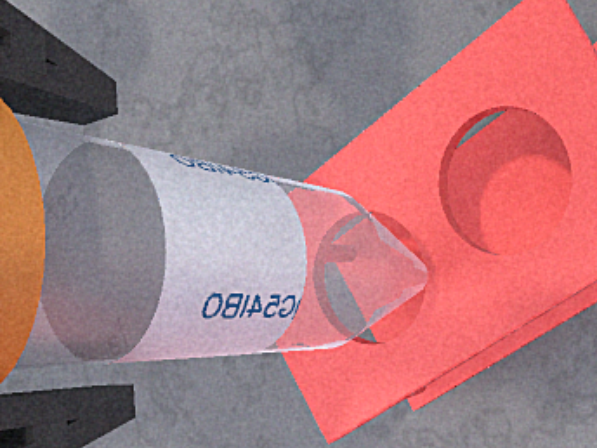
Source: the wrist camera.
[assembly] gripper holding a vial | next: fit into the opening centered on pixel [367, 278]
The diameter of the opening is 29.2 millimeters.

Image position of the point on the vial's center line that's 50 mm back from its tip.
[175, 258]

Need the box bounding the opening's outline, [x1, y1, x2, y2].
[313, 210, 425, 344]

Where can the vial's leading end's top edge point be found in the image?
[414, 259]

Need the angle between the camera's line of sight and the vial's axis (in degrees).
39°

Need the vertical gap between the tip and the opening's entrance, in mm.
5.7 mm

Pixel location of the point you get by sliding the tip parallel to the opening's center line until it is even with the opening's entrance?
[429, 275]

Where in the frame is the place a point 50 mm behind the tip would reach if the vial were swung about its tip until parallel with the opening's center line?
[205, 285]

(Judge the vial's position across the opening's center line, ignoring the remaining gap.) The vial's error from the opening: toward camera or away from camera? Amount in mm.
Toward camera, 15.4 mm.

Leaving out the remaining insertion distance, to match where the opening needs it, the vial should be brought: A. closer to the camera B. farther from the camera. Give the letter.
B

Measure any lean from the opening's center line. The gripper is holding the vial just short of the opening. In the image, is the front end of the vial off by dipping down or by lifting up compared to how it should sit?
down

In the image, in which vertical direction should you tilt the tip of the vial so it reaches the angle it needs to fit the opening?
Up

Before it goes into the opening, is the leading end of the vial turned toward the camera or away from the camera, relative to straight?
toward

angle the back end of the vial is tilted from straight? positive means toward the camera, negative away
-6°

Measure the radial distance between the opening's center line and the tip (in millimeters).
15.4 mm
